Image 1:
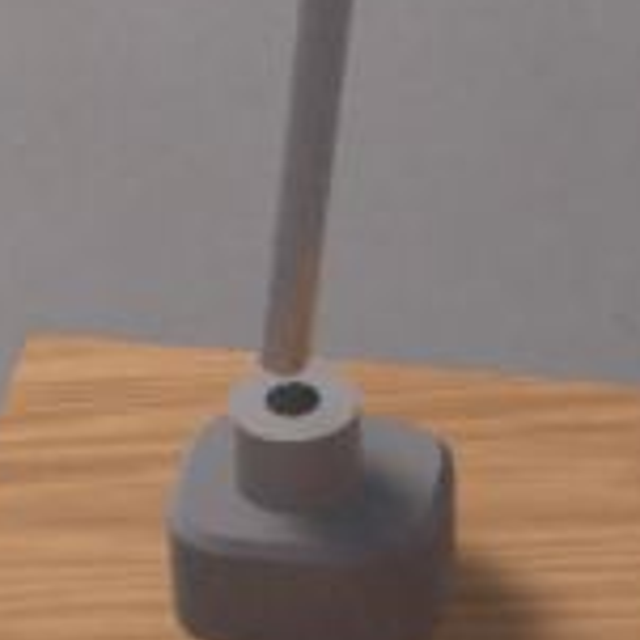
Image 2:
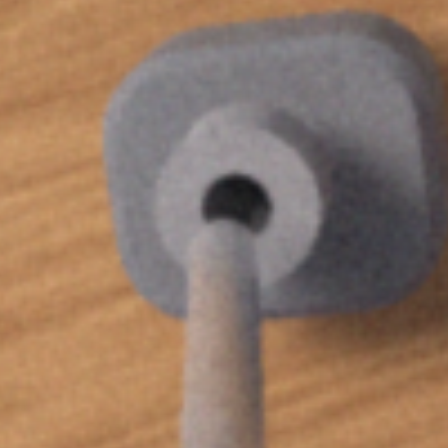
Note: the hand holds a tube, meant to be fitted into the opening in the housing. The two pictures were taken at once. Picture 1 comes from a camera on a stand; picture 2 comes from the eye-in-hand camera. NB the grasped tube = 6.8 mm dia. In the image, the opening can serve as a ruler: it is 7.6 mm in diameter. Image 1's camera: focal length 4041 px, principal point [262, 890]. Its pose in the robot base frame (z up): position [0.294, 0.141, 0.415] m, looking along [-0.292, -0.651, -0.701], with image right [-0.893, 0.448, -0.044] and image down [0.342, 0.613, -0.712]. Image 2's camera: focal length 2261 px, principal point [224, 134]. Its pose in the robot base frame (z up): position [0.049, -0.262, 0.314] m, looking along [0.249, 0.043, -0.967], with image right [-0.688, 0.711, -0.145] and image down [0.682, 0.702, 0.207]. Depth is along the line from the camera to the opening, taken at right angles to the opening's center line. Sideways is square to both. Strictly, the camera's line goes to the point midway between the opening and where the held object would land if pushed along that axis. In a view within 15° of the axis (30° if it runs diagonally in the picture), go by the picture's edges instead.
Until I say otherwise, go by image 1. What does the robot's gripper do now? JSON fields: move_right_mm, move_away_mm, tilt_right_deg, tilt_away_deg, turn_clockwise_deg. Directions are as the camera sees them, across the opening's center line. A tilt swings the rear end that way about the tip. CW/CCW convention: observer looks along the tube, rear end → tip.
{"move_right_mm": 1.0, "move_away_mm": 2.3, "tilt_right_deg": -7, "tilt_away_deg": 5, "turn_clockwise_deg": 0}
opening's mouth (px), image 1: [293, 399]
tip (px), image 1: [284, 358]
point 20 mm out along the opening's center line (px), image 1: [287, 276]
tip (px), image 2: [223, 252]
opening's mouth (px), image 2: [236, 208]
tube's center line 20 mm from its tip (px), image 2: [223, 316]
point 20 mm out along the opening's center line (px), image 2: [207, 257]
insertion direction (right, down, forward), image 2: [0.15, -0.21, 0.97]
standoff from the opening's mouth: 9 mm
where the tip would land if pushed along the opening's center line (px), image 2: [235, 231]
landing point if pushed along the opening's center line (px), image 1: [286, 410]
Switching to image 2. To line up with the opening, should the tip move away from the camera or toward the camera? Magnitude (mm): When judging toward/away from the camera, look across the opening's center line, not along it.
2 mm toward
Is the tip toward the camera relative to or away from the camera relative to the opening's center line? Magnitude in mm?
2 mm away
